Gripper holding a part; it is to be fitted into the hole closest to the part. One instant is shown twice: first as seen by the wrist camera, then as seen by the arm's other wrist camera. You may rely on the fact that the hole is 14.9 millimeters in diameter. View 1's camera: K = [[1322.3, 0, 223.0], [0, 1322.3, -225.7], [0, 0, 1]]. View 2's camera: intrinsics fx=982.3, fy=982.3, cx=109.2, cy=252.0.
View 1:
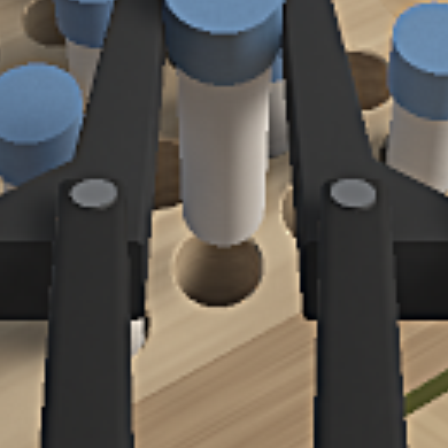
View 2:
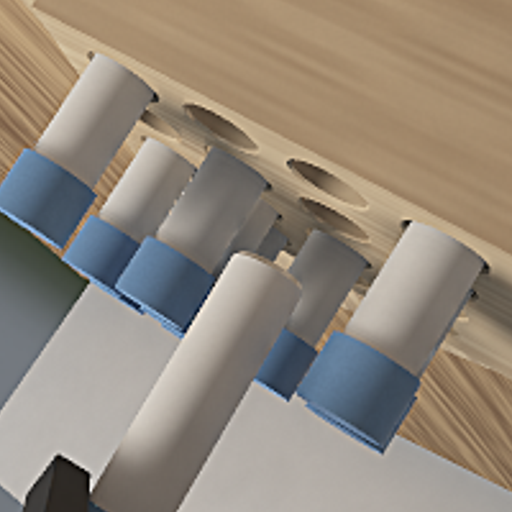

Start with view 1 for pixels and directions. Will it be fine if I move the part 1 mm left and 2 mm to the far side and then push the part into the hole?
No. Swing the part's rear end 6 deg to the far side, pivoting on its tip. Then make that move, and slide it straight in.

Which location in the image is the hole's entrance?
(217, 265)

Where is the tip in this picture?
(223, 210)

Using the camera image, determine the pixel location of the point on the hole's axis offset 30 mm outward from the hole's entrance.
(216, 155)

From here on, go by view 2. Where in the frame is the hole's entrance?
(327, 185)

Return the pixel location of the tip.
(270, 270)

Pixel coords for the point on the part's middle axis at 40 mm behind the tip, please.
(147, 479)

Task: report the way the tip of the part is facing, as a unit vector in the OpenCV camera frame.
[0.52, -0.83, 0.17]

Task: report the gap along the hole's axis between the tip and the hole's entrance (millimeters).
18 mm

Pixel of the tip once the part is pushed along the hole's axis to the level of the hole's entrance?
(326, 181)

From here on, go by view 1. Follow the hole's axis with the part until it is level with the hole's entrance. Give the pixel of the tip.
(223, 273)
